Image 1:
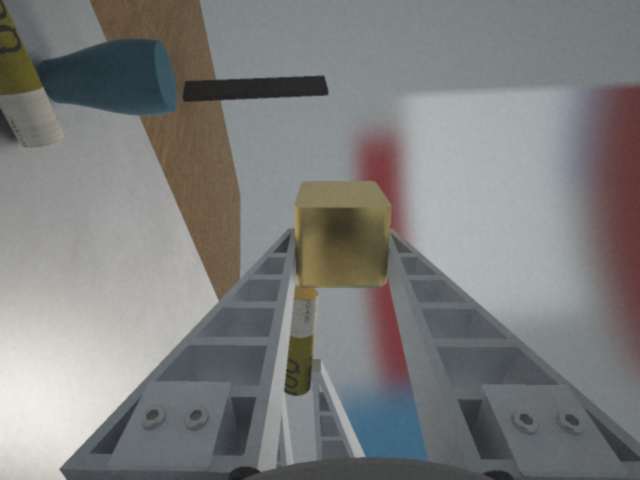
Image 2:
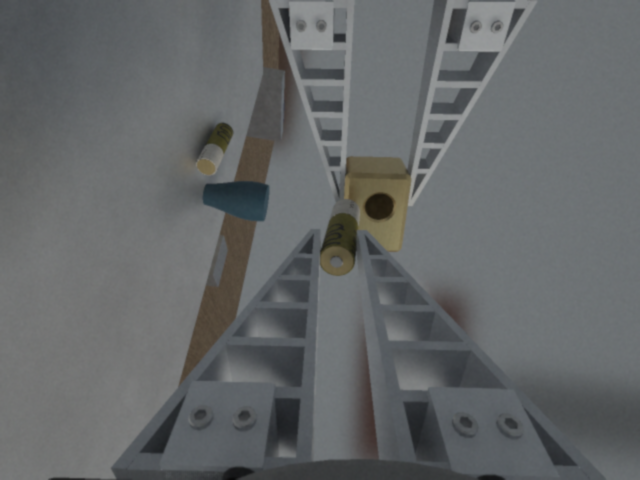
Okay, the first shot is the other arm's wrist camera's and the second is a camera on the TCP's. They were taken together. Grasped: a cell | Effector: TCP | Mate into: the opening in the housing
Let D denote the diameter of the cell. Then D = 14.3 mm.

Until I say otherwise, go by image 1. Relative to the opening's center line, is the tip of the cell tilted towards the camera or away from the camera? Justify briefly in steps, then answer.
Tip at (302, 291)
50 mm back along its center line: (295, 385)
If it were straight, that would be at (304, 383)
The difference has a component of 2.6 px towards the camera
At about 1.54 px/mm, that's 2.6 / 1.54 = 1.7 mm
Its rear end leans asin(1.7 / 50) = 2° that way, so its tip points away from the camera
Answer: Away
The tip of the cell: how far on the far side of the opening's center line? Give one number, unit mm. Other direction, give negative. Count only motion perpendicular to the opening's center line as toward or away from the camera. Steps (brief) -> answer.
Image 1: tip at (302, 291), opening at (343, 269)
Image 2: tip at (346, 211), opening at (379, 207)
Let g be the gap along the axis, d the offset away from image 1's camera, and s the offset to the right in image 1
s ≈ -18.0 mm
In image 1 it looks 10.1 mm out along the axis: 0.9 g - 0.43 d - 0.03 s = 10.1
In image 2 it looks -1.8 mm out along the axis: 0.42 g + 0.87 d + 0.26 s = -1.8
Solving: g = 9.9 mm, d = -1.5 mm
Answer: -1.5
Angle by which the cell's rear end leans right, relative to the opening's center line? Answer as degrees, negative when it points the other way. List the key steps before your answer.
Tip at (302, 291)
50 mm back along its center line: (295, 385)
If it were straight, that would be at (304, 383)
The difference has a component of 8.5 px left
At about 2.07 px/mm, that's 8.5 / 2.07 = 4.1 mm
Its rear end leans asin(4.1 / 50) = 5° that way, so its tip points right
Answer: -5
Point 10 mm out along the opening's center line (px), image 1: (343, 290)
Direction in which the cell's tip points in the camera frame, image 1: [0.07, -0.95, -0.31]
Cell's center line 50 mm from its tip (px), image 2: (336, 260)
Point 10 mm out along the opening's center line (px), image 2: (381, 215)
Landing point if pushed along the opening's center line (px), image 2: (345, 204)
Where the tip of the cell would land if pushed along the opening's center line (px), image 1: (301, 271)
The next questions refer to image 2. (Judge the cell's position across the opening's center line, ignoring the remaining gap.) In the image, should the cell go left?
No
